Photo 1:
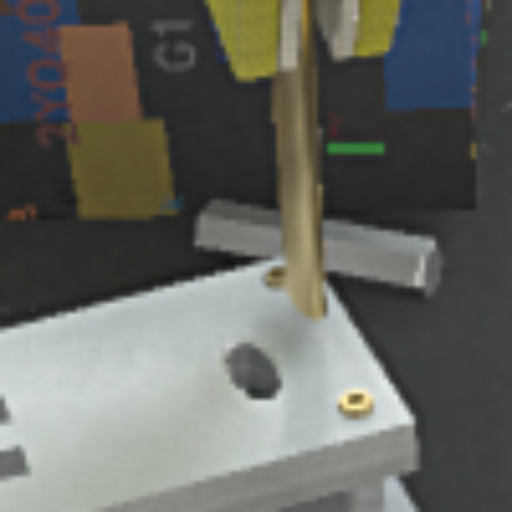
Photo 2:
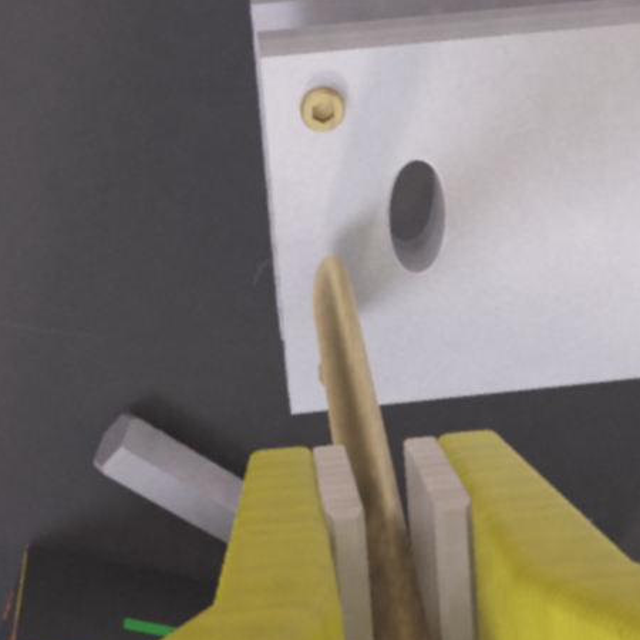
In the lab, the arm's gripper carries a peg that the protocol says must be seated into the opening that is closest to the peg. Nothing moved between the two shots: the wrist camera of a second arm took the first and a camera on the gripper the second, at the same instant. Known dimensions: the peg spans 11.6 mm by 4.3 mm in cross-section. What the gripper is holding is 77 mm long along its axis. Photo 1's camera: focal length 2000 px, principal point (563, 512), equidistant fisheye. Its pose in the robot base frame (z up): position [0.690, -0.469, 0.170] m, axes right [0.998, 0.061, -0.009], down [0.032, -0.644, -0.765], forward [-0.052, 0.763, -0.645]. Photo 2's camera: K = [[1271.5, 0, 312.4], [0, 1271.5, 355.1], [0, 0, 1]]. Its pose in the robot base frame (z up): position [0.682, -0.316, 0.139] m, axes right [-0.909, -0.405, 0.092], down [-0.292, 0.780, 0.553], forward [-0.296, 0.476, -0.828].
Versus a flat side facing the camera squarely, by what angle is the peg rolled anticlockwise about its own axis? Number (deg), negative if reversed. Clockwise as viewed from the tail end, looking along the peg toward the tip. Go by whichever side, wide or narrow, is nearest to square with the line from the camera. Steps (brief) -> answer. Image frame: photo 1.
Across its tip, its midline runs from (290, 300) to (321, 293)
Square to the camera, that would run from (289, 297) to (322, 295)
So it's rolled about 16° anticlockwise
Answer: +16
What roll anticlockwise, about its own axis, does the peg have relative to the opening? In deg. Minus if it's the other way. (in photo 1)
-1
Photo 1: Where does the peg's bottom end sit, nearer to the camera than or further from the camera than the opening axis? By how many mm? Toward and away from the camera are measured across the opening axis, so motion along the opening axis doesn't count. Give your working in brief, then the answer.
Photo 1: tip at (305, 296), opening at (252, 368)
Photo 2: tip at (333, 304), opening at (417, 219)
Let g be the gap along the axis, d the offset away from photo 1's camera, and s the offset to the right in photo 1
s ≈ 7.8 mm
In photo 1 it looks 8.3 mm out along the axis: 0.82 g + 0.58 d - 0.01 s = 8.3
In photo 2 it looks -11.1 mm across the axis (right is positive): -0.5 d - 0.87 s = -11.1
Solving: g = 4.1 mm, d = 8.6 mm
Answer: Further, 8.6 mm
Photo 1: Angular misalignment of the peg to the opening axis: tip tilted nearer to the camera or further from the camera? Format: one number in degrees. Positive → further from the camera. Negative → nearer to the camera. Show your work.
If it were straight, the peg would be seen about 56° from end-on
It's seen about 52° from end-on
Its tail end leans 56 - 52 = 4° nearer to the camera, so its tip points further from the camera
Answer: +4
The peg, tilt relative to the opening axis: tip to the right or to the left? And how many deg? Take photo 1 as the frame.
Left, 2 deg
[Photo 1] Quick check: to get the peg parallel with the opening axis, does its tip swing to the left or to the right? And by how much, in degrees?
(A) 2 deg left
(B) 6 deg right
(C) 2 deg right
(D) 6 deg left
C
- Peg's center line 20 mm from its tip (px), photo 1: (298, 168)
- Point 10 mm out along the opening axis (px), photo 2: (434, 267)
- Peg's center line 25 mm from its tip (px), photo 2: (357, 435)
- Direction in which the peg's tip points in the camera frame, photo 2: [-0.07, -0.49, 0.87]
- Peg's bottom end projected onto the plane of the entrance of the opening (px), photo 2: (329, 284)
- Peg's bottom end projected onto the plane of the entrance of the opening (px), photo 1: (308, 322)
